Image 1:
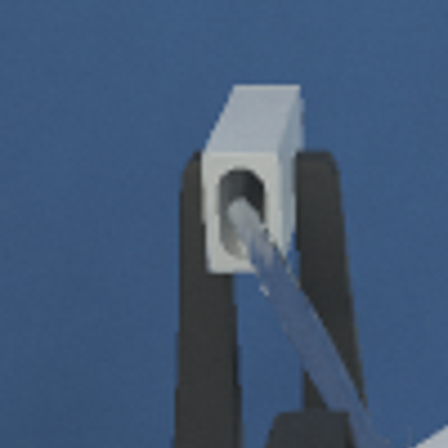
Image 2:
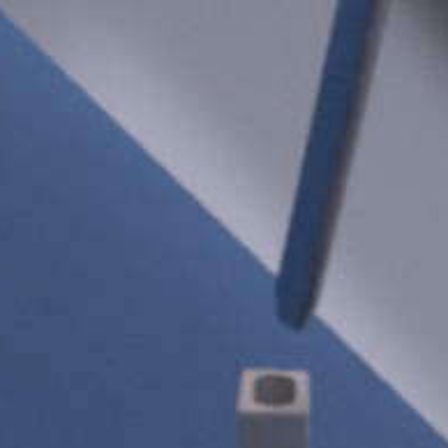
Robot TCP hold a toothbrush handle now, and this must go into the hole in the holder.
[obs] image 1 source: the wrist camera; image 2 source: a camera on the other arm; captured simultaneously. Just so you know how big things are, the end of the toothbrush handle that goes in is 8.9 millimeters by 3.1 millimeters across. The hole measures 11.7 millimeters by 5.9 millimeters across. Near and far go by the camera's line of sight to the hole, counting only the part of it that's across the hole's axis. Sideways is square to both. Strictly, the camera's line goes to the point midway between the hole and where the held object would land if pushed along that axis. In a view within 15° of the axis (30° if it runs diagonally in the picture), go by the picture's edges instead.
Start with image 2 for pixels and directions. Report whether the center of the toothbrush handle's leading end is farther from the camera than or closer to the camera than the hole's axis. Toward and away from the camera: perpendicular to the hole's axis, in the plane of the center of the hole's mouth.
farther

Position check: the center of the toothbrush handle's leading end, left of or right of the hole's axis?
right

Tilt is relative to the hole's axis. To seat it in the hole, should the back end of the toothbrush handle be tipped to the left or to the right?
left

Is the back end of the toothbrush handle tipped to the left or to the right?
right

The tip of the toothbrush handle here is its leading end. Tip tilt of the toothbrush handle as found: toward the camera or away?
As found, the tip is tilted 5° toward the camera.

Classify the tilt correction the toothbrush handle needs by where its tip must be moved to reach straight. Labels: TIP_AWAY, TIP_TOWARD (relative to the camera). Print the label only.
TIP_AWAY

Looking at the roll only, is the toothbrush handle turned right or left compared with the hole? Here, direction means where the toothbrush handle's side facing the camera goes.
right

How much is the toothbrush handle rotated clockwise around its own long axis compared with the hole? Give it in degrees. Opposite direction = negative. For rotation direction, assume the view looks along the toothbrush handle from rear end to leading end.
-29
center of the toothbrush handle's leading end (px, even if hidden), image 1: (250, 226)
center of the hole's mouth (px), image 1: (242, 214)
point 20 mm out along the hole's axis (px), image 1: (224, 265)
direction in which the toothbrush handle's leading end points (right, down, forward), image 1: [-0.25, -0.29, 0.92]
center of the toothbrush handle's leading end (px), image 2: (289, 324)
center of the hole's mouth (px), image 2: (274, 389)
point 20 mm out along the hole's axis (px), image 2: (276, 240)
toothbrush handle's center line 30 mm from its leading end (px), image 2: (345, 83)
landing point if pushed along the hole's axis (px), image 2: (288, 387)
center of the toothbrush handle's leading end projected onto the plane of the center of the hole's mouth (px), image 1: (257, 205)

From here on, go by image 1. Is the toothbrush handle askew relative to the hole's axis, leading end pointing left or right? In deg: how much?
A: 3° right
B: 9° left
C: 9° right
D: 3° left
B

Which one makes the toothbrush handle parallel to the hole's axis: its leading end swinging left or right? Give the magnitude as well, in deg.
right, 9°
